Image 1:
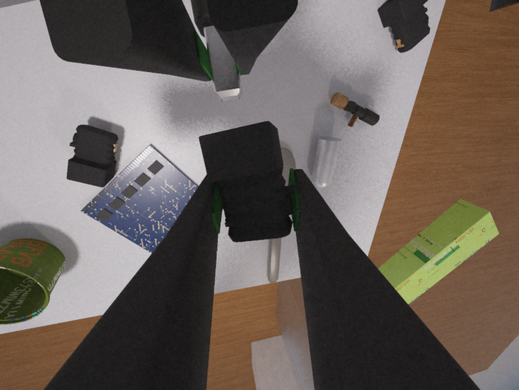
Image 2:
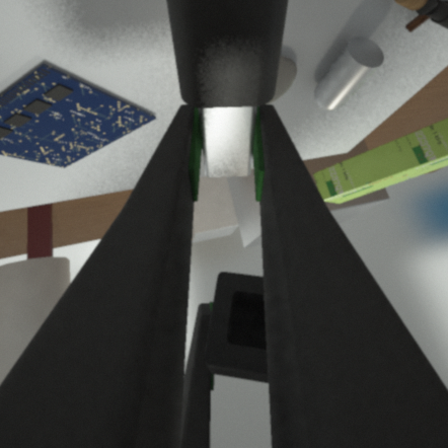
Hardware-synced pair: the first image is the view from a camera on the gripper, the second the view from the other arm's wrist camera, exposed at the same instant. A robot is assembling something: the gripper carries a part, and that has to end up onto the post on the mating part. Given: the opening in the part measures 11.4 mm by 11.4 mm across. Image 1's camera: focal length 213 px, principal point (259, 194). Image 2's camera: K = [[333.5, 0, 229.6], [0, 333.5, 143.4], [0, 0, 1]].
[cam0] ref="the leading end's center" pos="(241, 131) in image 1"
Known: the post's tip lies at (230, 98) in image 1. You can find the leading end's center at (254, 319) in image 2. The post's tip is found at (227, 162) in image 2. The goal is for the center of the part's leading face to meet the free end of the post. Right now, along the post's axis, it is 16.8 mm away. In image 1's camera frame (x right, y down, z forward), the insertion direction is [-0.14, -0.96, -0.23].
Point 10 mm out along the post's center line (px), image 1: (234, 122)
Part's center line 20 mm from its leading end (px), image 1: (254, 195)
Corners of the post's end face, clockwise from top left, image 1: (219, 97), (238, 94), (240, 98), (222, 101)
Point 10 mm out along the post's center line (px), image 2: (227, 184)
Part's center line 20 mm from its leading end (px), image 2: (253, 339)
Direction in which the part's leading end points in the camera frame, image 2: [-0.04, -0.67, -0.74]
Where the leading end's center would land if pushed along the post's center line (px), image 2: (259, 299)
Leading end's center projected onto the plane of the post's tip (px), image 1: (232, 71)

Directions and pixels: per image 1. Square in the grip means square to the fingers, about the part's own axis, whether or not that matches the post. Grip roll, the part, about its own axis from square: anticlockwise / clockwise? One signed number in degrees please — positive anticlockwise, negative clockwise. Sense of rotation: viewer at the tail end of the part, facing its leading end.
11.6

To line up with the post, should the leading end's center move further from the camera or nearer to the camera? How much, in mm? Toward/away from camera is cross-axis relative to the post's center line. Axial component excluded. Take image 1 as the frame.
33 mm further

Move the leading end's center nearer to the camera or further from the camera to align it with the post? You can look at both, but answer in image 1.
Further

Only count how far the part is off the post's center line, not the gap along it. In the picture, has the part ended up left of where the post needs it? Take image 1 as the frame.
No

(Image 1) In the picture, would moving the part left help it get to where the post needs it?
Yes

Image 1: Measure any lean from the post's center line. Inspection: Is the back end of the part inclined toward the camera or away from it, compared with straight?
The back end is inclined 3.5° toward the camera.

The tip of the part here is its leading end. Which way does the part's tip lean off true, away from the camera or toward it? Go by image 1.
Away

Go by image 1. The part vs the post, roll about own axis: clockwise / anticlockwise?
Anticlockwise

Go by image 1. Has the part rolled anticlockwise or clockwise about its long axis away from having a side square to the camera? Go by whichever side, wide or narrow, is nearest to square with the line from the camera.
Anticlockwise

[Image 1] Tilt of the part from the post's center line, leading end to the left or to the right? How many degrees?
2.1° left

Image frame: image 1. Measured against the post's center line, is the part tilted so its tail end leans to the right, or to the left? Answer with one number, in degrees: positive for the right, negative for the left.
2.1
